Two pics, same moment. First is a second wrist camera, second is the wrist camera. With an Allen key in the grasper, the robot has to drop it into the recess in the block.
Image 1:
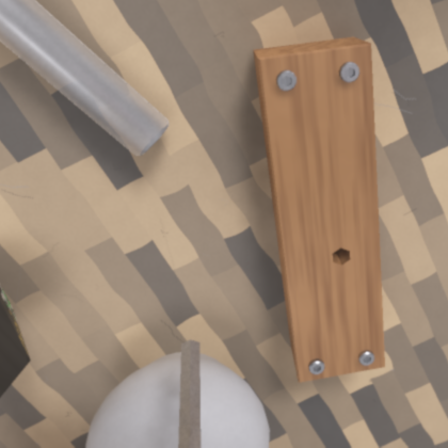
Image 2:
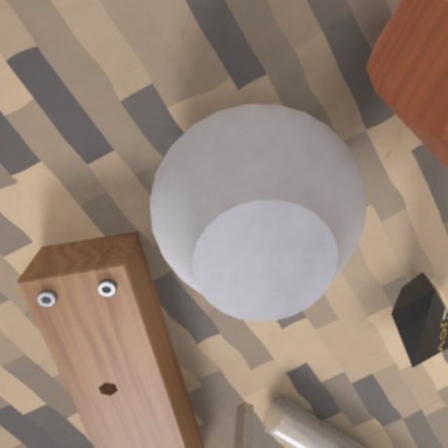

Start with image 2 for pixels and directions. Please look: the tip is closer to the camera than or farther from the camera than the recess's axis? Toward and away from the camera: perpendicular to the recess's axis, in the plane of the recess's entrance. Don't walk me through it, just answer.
Closer
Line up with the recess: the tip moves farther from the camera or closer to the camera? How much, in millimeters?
Farther, 16.3 mm
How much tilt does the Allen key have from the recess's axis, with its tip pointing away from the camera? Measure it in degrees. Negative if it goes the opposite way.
9
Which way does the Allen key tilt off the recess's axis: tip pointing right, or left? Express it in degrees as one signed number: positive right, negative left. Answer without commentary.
4
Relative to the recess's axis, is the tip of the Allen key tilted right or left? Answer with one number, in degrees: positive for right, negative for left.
4
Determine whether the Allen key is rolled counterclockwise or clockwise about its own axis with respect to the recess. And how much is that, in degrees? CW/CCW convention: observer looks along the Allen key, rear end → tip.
Clockwise, 9°
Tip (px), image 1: (190, 345)
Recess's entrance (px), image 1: (341, 256)
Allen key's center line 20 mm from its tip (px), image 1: (189, 438)
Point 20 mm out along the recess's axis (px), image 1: (363, 305)
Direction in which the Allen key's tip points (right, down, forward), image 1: [-0.15, -0.49, 0.86]
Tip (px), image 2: (245, 408)
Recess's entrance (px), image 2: (108, 389)
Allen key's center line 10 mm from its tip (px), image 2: (243, 442)
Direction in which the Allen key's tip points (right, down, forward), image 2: [-0.12, -0.23, 0.97]
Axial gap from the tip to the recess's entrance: 18.3 mm
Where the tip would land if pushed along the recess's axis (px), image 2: (244, 351)
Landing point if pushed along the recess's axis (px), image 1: (194, 294)
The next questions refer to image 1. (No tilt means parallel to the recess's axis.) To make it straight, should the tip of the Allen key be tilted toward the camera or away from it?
The tip should be tilted 10° away from the camera.
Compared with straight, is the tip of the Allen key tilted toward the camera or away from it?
The tip is tilted 10° toward the camera.
